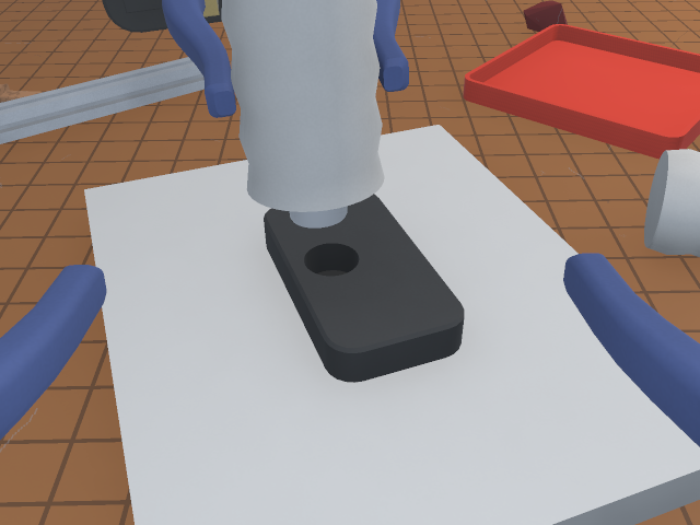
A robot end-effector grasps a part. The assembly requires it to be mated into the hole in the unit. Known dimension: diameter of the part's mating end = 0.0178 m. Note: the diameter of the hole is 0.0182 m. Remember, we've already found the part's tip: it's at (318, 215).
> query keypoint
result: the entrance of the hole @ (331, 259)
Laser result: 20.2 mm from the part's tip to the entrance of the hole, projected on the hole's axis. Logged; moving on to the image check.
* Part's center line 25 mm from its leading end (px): (311, 138)
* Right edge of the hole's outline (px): (359, 258)
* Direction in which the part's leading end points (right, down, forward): [0.06, 0.86, 0.51]
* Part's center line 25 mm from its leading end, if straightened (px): (315, 141)
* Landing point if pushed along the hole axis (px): (321, 267)
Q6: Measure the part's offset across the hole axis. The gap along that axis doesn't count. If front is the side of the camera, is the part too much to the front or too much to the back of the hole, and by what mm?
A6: Too much to the front, 4.3 mm.
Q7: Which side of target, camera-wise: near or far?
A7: Near.
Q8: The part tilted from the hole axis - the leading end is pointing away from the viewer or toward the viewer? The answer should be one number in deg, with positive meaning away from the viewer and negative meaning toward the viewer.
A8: -6.1
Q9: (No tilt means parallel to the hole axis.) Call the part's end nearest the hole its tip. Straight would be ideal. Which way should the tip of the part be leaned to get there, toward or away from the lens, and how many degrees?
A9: Away from the lens, 6.1°
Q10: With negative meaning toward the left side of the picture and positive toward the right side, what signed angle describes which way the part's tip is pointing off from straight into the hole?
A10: +2.7°
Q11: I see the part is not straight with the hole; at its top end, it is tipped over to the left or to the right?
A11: It is tipped to the left.
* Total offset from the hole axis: 5.6 mm
